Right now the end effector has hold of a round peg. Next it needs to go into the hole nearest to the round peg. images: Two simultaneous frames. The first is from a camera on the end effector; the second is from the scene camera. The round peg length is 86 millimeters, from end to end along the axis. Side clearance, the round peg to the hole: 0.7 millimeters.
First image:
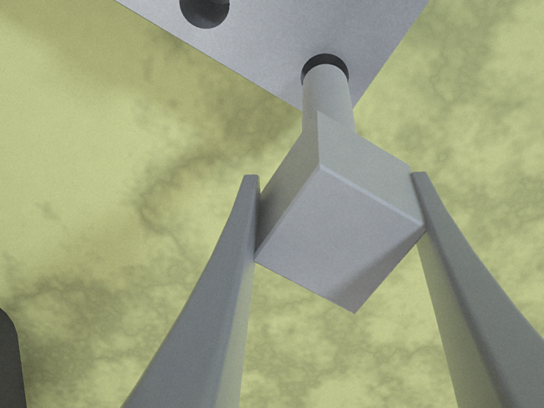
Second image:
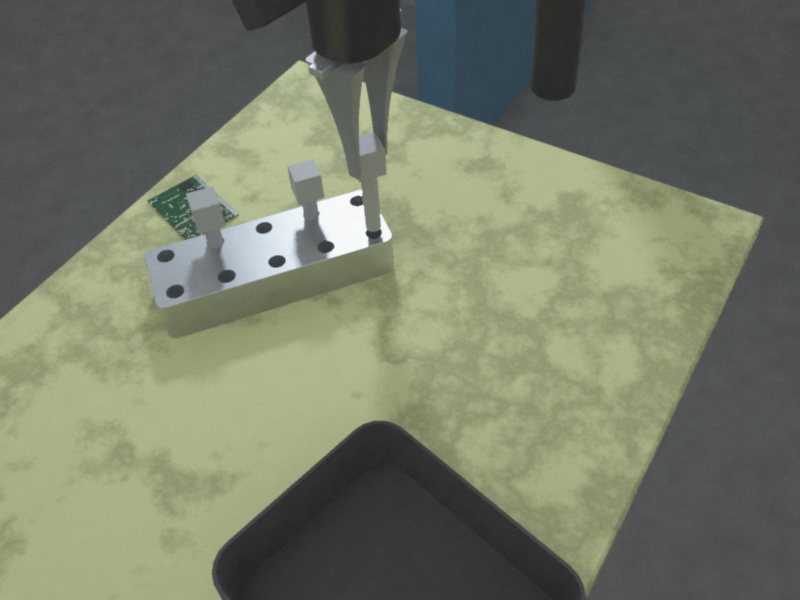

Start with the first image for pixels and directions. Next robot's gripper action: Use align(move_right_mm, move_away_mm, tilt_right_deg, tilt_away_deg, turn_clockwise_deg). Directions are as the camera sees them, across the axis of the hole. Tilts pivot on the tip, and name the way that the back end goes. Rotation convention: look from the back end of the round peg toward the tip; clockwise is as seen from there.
align(0.1, -0.2, 0, 0, 0)
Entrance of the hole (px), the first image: (324, 77)
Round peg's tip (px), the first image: (325, 86)
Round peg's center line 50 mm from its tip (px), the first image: (331, 157)
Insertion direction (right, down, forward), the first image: [0.04, -0.48, 0.87]
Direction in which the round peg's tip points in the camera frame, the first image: [0.04, -0.48, 0.87]
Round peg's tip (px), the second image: (373, 225)
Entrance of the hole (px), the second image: (373, 232)
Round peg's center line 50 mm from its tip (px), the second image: (369, 180)
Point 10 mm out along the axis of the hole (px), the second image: (373, 224)
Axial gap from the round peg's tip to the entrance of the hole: 8.0 mm
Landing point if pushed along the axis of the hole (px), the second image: (373, 232)
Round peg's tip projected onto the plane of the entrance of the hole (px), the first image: (324, 77)
